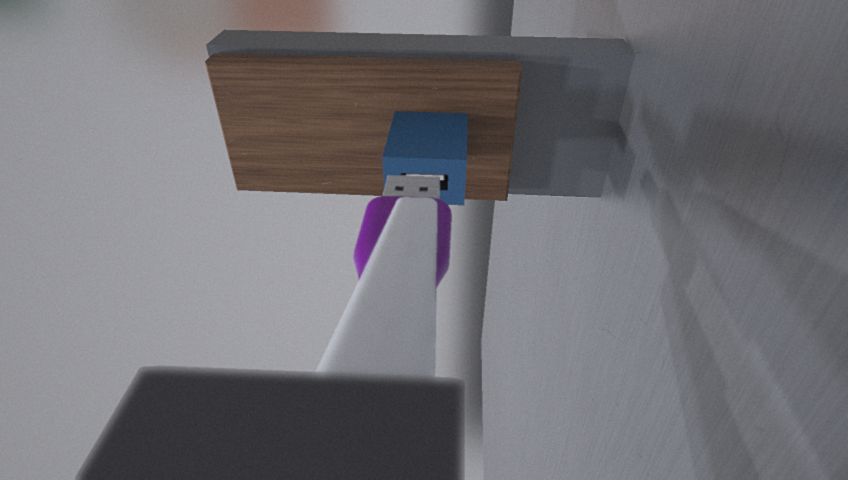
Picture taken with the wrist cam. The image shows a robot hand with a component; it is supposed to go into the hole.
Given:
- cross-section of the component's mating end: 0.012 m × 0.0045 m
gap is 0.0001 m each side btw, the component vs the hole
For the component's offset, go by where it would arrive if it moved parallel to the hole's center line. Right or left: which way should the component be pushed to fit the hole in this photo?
It should be pushed to the right.
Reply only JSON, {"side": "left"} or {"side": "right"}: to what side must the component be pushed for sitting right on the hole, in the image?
{"side": "right"}
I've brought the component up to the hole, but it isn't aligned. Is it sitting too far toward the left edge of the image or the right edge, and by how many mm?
The left edge, 2.4 mm
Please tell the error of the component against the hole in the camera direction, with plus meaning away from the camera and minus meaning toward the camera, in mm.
-7.3 mm
